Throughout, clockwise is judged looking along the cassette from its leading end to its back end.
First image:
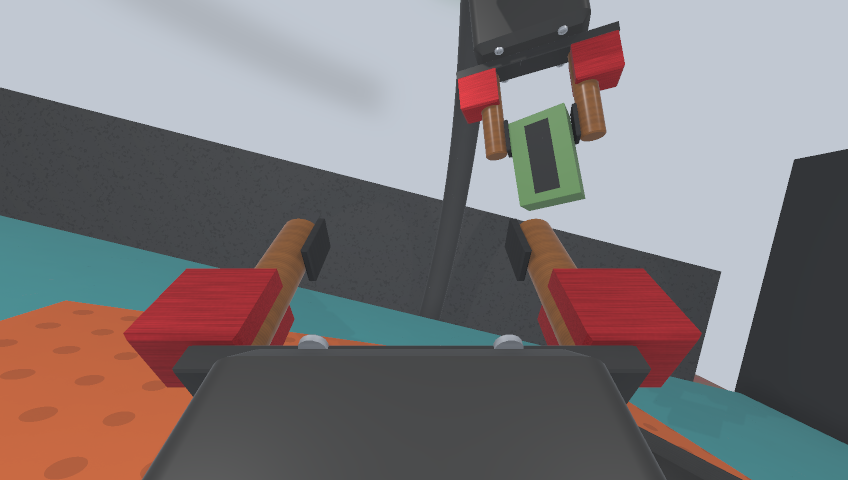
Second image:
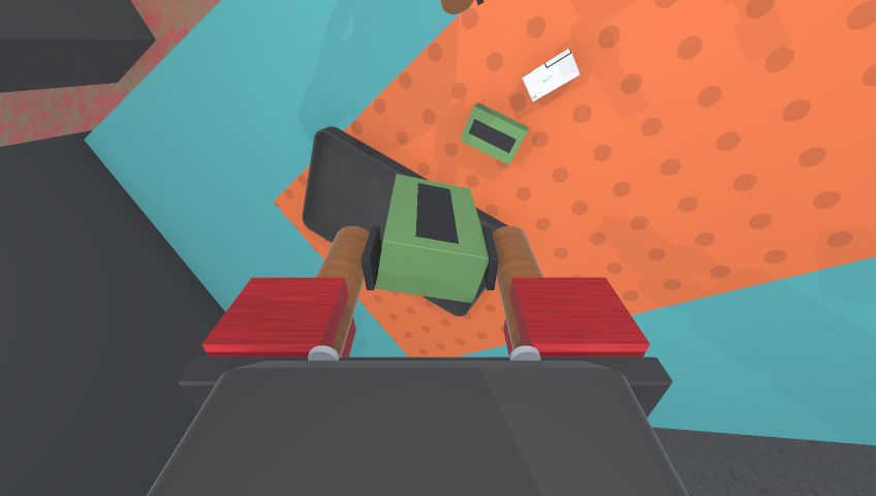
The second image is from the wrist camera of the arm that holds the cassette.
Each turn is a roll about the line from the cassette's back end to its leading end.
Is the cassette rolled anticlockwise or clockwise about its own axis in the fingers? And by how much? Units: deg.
Anticlockwise, 13°
